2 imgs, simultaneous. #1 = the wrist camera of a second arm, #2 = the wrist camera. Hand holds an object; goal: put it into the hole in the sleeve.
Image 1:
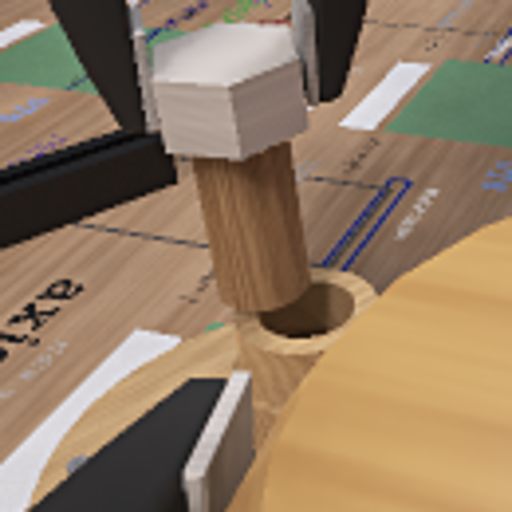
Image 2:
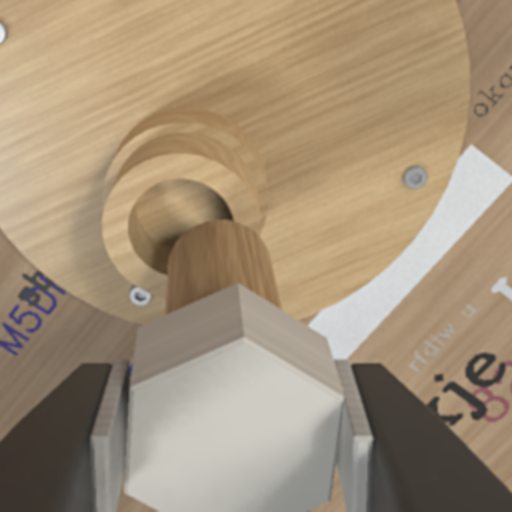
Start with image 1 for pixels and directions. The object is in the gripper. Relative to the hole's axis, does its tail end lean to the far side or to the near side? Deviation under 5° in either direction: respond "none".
none
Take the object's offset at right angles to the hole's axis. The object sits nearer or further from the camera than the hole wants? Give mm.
Further, 5.0 mm.
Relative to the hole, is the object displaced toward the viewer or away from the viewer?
Away from the viewer
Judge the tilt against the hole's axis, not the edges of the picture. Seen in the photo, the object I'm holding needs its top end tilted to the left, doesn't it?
No
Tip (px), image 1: (264, 283)
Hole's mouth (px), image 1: (306, 308)
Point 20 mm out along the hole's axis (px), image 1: (298, 224)
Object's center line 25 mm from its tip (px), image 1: (246, 179)
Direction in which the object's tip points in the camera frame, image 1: [0.05, 0.89, 0.46]
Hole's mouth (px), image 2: (181, 229)
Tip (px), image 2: (219, 267)
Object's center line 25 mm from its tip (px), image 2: (225, 336)
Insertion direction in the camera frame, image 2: [0.00, -0.31, 0.95]
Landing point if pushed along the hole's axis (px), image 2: (220, 258)
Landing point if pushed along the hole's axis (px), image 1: (266, 300)
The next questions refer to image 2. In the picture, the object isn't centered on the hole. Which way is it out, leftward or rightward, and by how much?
Rightward, 7.7 mm
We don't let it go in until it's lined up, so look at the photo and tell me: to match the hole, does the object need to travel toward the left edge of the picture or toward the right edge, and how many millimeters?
Toward the left edge, 7.7 mm
